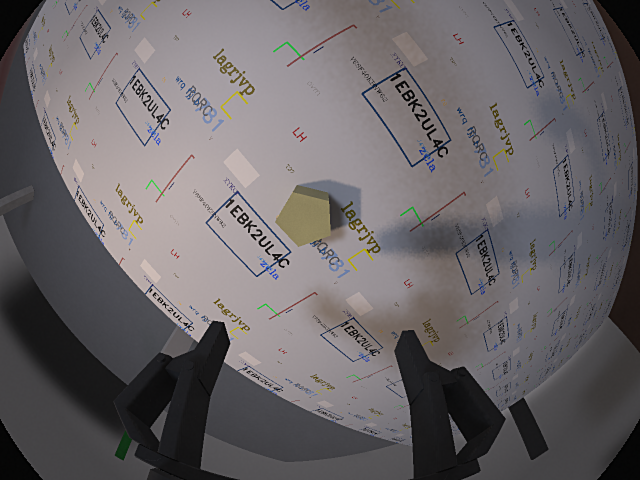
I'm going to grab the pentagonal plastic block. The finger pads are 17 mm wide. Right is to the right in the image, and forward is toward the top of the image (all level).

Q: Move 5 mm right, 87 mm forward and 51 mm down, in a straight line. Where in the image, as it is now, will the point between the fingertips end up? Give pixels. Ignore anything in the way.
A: (323, 146)

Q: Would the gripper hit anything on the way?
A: No

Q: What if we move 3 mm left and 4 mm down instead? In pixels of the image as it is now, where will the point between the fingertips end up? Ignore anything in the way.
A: (306, 335)

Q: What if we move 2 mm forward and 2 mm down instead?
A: (312, 336)

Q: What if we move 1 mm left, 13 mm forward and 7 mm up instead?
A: (310, 335)

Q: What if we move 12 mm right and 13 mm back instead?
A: (335, 357)
